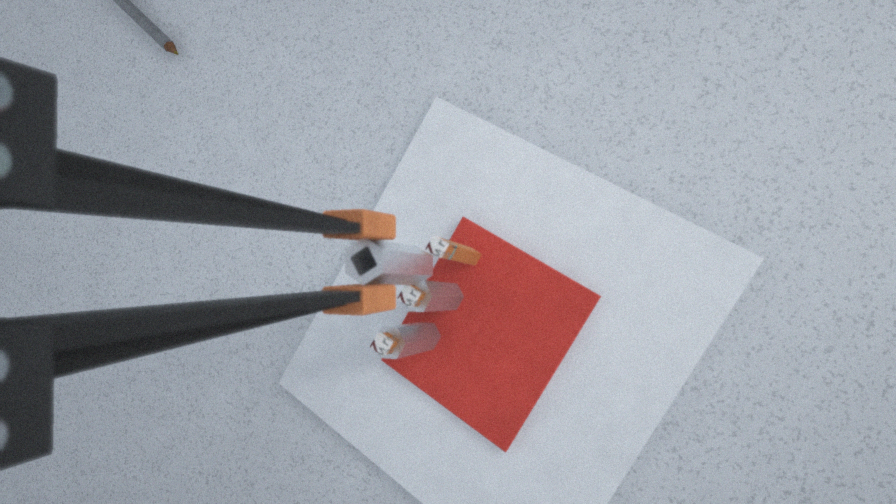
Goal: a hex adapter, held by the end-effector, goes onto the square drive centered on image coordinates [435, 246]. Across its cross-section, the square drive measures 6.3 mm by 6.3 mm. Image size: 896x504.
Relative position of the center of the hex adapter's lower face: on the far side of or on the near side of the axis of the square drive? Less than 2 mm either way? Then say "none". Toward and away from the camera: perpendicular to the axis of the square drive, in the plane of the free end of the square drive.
Far side

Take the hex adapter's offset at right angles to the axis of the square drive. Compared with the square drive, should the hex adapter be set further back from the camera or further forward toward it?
Further forward

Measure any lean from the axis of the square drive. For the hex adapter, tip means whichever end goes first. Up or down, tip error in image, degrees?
Up 1.7°

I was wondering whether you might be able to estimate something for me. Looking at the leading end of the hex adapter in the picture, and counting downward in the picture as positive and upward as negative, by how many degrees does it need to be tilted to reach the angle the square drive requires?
+1.7°

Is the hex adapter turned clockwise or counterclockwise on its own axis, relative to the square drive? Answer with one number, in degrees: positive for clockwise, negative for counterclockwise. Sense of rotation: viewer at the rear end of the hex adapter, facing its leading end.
29.6

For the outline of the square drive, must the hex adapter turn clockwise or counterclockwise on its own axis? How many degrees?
29.6° counterclockwise
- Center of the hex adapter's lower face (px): (417,265)
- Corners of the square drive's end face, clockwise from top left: (433,234), (446,242), (438,257), (424,249)
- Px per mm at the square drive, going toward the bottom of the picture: 2.7
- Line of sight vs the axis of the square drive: 21.5°
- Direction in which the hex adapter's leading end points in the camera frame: [0.33, 0.06, 0.94]
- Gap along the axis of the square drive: 2.7 mm
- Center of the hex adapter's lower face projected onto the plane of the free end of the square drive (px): (420,266)
